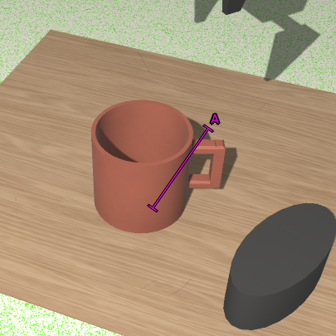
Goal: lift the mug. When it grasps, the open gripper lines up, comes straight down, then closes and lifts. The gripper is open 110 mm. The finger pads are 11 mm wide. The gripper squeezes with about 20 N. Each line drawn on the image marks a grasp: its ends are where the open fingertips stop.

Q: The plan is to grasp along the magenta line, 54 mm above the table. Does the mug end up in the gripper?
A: Yes
